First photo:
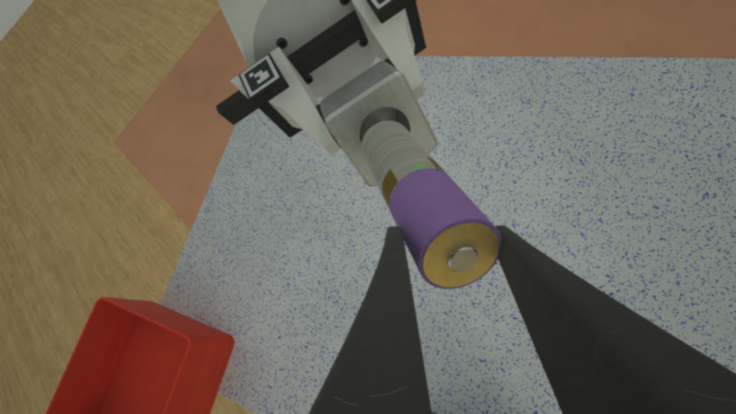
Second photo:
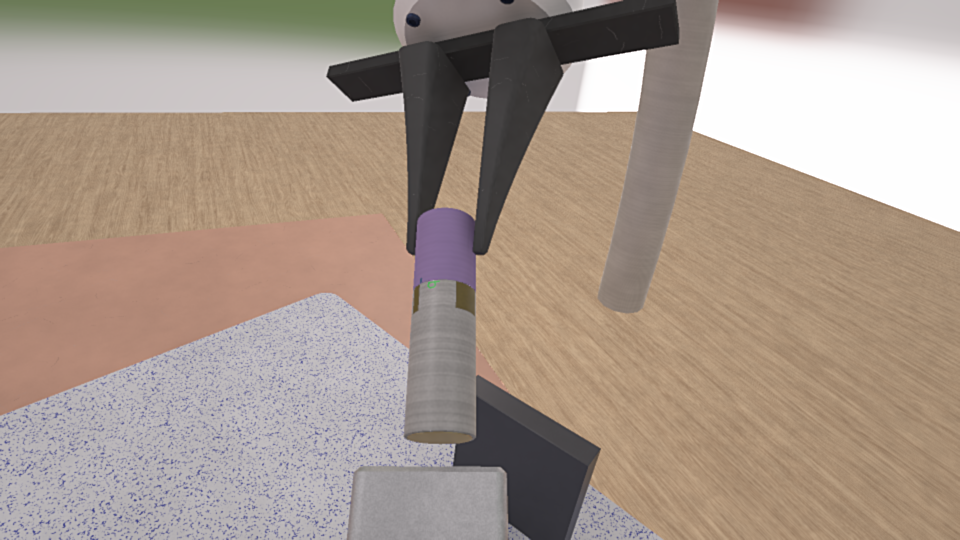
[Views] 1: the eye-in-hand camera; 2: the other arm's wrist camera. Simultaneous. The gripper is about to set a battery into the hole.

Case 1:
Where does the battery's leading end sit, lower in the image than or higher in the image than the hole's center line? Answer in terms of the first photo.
lower

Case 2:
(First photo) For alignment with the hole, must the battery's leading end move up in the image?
yes

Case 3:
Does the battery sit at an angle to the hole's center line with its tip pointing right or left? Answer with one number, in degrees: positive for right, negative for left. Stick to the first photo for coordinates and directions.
0

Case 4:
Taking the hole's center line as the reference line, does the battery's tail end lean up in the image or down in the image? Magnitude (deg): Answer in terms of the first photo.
0°

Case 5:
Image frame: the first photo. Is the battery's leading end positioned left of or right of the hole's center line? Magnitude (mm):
1.8 mm left

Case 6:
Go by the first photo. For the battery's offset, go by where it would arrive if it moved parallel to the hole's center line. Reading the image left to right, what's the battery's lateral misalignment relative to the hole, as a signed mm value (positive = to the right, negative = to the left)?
-1.8 mm
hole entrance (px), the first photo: (385, 133)
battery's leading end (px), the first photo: (386, 145)
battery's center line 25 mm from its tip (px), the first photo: (405, 174)
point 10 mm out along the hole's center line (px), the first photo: (392, 142)
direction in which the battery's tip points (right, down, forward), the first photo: [-0.20, -0.50, 0.84]
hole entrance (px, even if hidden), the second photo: (429, 474)
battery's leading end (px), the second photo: (439, 438)
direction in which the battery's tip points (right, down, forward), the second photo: [0.00, 0.88, -0.47]
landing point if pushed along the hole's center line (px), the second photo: (438, 475)
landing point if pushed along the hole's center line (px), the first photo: (380, 137)
